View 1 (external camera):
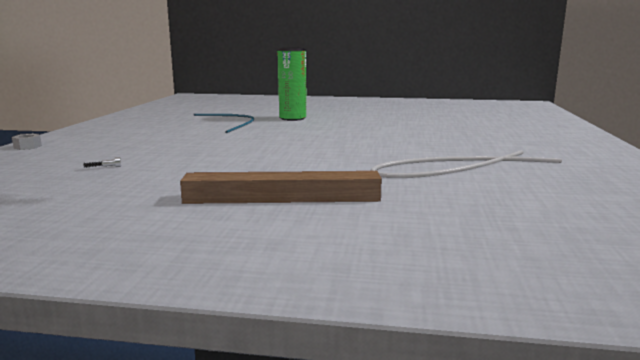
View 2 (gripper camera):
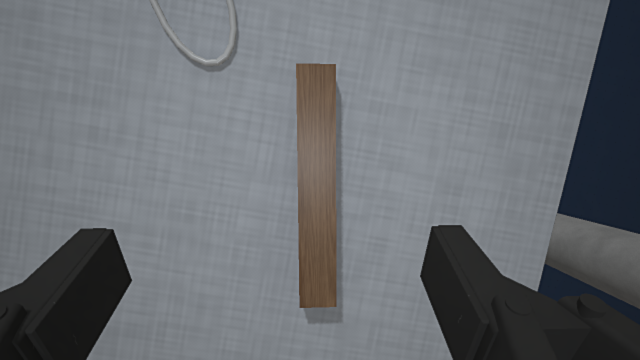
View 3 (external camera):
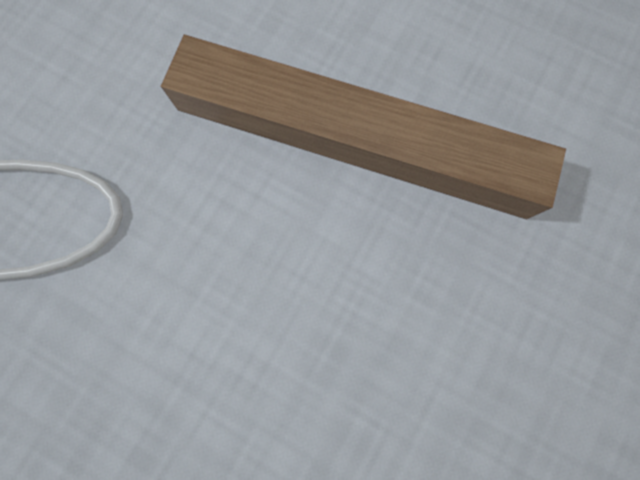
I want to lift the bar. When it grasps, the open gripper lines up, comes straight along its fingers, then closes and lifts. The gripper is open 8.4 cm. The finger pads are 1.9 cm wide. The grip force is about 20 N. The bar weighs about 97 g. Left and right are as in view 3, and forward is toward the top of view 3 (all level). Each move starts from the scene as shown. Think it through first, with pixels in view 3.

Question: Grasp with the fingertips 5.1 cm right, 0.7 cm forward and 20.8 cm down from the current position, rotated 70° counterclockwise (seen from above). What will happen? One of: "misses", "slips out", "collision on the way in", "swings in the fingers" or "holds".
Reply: Open fingertips: (370, 106) and (493, 195)
Their height above the table: 0.2 cm
Way in: a finger hits the bar at (549, 160).
Answer: collision on the way in

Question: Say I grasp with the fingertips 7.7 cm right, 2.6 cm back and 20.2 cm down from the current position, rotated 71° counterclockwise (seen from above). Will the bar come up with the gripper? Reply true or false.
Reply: Open fingertips: (420, 157) and (554, 252)
Their height above the table: 0.9 cm
Way in: a finger hits the bar at (434, 110).
Answer: false
